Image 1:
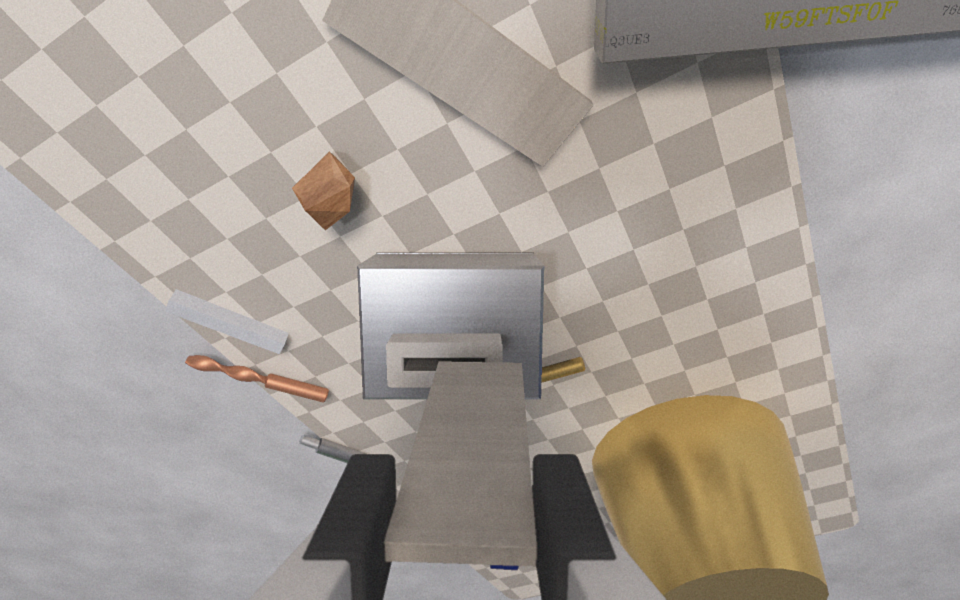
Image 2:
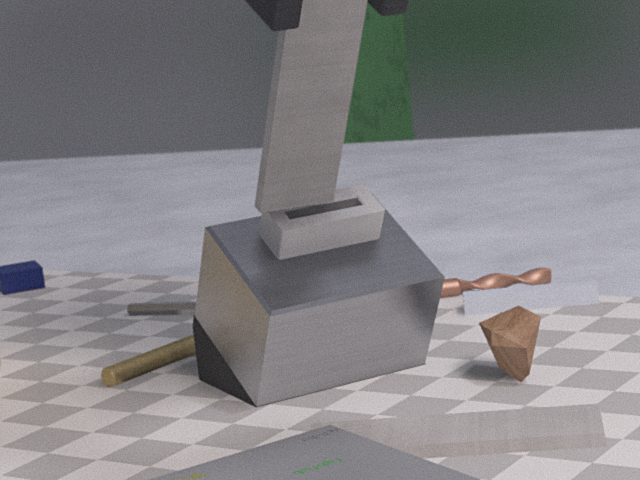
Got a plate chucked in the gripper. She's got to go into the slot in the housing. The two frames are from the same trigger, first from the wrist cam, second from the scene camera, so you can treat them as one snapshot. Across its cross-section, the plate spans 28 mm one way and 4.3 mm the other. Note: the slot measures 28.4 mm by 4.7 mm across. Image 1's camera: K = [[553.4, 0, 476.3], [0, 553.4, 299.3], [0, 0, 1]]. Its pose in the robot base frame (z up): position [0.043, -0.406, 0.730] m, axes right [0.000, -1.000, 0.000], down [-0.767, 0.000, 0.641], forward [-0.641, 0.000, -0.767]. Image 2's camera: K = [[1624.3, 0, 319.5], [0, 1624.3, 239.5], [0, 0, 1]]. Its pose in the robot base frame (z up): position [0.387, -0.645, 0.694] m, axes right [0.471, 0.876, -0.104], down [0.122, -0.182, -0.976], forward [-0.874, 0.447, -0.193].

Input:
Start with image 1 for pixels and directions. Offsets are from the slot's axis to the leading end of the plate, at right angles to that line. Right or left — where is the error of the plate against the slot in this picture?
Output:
Right
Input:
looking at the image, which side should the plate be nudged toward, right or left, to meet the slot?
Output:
left
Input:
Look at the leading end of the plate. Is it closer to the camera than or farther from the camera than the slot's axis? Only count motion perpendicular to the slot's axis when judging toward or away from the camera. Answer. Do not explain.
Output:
closer
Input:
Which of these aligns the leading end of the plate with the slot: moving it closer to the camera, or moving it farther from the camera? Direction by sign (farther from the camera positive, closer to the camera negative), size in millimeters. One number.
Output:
1
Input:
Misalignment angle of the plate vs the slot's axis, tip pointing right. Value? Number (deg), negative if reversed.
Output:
2.4
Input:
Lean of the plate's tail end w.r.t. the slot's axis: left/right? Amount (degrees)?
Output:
2.4° left
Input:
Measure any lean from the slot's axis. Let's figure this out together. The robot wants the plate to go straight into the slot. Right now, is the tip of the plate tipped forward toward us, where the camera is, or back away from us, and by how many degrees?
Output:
Forward toward us, 4.6 degrees.
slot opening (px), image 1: [444, 365]
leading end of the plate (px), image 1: [480, 367]
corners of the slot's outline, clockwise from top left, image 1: [403, 358], [485, 358], [485, 371], [403, 371]
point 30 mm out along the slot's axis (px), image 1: [438, 396]
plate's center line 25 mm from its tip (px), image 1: [476, 400]
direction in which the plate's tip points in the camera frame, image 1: [0.05, -0.27, 0.96]
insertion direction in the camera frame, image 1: [0.00, -0.19, 0.98]
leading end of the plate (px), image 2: [294, 204]
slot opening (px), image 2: [324, 207]
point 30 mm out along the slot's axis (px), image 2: [336, 133]
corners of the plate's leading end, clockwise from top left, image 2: [254, 206], [327, 195], [333, 202], [260, 213]
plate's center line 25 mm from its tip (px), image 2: [304, 138]
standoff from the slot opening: 4 mm
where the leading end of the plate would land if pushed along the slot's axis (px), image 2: [292, 213]
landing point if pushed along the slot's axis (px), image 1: [480, 364]
